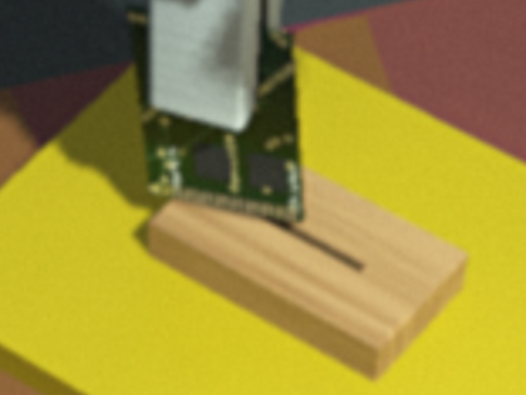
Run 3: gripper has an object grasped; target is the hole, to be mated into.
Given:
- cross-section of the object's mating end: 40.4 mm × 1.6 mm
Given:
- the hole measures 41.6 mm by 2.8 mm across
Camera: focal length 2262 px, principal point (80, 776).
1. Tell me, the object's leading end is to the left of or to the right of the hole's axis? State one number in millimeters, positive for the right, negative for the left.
-16.5

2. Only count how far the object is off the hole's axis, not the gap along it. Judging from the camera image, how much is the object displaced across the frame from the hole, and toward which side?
16.5 mm toward the left

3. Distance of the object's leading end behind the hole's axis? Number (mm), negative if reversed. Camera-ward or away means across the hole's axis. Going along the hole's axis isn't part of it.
+3.9

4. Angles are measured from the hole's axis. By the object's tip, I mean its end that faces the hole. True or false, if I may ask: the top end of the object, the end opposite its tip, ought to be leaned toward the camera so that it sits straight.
True

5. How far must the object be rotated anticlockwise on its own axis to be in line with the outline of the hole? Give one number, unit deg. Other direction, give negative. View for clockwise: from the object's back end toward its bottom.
-15

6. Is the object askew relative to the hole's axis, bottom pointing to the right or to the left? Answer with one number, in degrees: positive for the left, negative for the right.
-6

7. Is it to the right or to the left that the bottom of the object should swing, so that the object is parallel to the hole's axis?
Left

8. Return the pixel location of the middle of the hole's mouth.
(292, 228)

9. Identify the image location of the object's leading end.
(226, 206)

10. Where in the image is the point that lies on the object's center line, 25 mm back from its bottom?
(219, 125)

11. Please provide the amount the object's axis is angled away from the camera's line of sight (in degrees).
49°

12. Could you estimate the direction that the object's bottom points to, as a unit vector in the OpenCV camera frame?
[0.12, 0.57, 0.81]

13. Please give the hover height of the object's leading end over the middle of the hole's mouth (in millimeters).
2.6 mm

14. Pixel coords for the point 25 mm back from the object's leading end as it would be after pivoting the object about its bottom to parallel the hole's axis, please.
(229, 130)

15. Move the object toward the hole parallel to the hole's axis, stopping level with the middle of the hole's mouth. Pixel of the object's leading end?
(226, 214)
